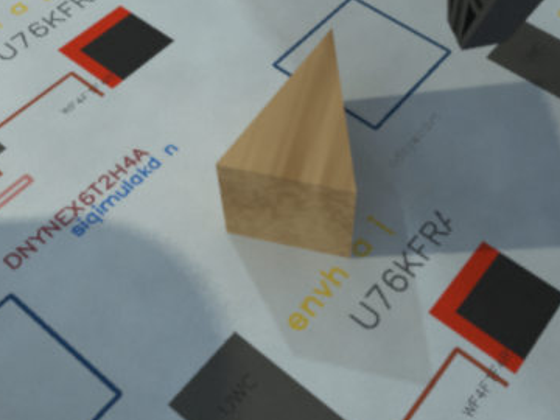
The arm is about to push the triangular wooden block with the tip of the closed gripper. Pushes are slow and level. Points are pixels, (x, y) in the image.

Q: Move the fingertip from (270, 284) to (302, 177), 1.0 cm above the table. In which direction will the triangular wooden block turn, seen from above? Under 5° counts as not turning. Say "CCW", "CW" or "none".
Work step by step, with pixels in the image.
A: In the image, it goes mostly up.
The center of mass is at (302, 160). Projected to the push's height, it's at (302, 174).
The push's line passes through the center of mass.
Pushing up, through the center of mass, slides it with almost no turn.
Answer: none
